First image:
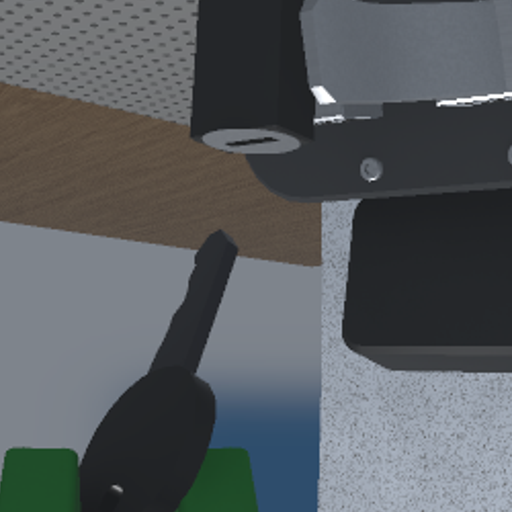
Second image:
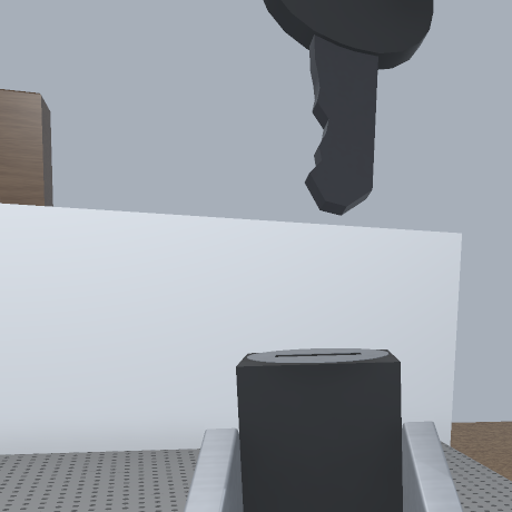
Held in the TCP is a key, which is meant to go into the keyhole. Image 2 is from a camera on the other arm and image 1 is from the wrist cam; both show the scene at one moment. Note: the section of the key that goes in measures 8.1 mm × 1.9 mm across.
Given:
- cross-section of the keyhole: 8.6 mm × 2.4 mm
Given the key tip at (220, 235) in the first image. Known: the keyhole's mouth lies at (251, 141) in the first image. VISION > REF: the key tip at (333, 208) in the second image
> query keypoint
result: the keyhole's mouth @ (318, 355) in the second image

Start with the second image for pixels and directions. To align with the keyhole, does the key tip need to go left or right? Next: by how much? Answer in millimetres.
Left, 2.0 mm
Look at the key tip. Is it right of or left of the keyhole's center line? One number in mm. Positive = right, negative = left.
2.0
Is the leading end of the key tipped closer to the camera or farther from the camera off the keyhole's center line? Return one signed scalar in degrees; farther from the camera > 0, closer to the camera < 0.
-29.0
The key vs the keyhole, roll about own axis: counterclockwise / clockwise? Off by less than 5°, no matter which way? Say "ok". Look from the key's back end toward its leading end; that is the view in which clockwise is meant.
Counterclockwise
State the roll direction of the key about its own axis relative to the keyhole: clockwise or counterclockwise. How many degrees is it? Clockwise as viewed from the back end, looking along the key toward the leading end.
Counterclockwise, 16.6°
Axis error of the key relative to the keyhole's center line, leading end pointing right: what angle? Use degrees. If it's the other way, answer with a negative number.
-4.9
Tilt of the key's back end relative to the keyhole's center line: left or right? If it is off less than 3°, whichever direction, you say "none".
Right
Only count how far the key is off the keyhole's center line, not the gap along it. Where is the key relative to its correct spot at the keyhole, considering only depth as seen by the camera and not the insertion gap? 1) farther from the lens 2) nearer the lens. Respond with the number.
1
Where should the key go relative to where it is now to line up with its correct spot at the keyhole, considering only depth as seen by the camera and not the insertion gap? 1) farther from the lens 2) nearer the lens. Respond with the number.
2
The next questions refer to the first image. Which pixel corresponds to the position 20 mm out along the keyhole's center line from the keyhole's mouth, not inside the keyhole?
(243, 280)
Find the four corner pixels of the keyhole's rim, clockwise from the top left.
(222, 143), (270, 136), (280, 140), (232, 146)
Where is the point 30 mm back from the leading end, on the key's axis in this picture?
(146, 437)
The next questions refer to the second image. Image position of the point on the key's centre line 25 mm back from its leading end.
(344, 30)
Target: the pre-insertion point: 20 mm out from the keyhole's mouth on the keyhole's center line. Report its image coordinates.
(311, 147)
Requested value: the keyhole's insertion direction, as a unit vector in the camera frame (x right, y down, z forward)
[0.02, 0.99, 0.16]
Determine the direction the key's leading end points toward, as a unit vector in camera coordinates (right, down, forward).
[-0.03, 0.94, -0.34]
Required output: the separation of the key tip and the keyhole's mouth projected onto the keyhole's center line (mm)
15.0 mm
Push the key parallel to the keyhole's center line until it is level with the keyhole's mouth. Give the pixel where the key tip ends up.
(337, 347)
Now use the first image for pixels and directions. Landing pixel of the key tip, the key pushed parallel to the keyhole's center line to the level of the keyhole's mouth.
(227, 125)
